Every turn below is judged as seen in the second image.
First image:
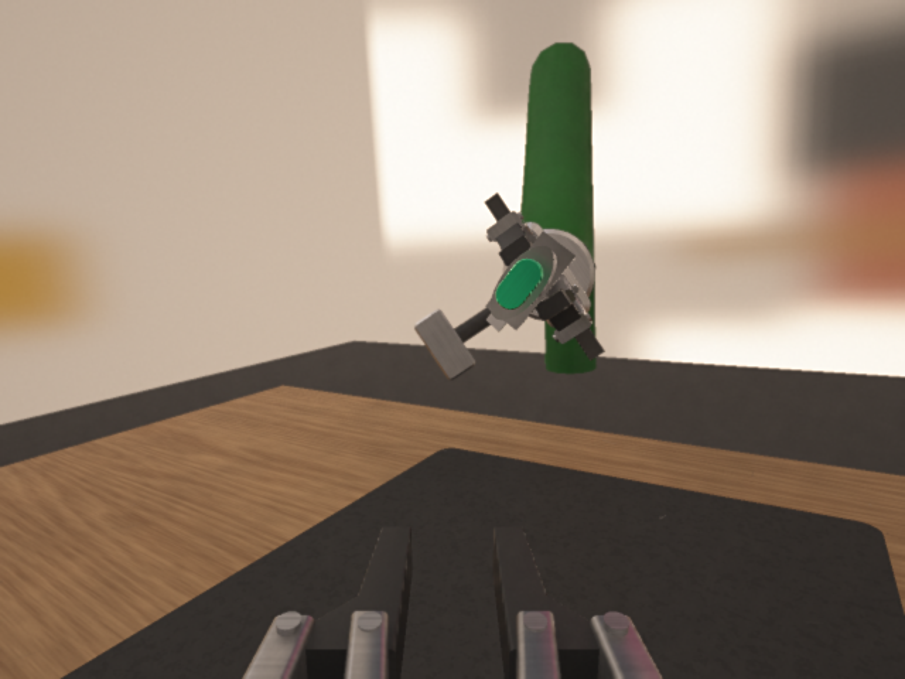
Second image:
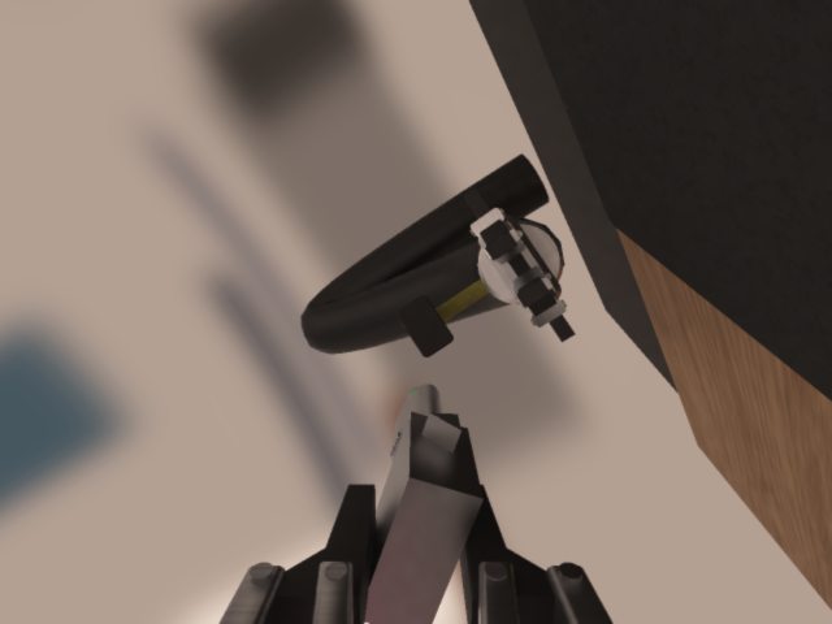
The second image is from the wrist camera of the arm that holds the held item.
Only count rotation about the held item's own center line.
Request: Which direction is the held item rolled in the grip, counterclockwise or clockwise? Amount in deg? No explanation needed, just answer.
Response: clockwise, 18°
